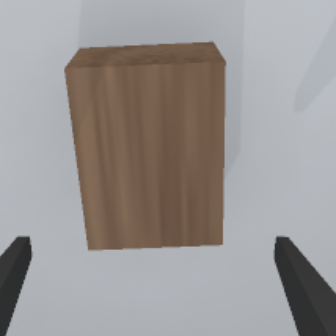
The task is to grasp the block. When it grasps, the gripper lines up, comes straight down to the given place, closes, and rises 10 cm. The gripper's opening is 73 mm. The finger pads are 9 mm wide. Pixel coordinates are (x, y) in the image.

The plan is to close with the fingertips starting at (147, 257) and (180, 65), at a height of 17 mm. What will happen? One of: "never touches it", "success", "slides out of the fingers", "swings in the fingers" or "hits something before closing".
hits something before closing
